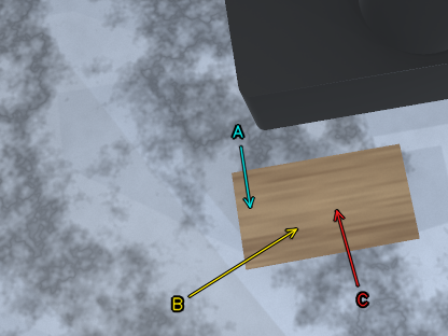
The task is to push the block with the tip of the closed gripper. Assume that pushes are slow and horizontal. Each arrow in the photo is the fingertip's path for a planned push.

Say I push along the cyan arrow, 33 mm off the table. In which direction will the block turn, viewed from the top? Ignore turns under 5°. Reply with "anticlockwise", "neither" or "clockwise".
anticlockwise
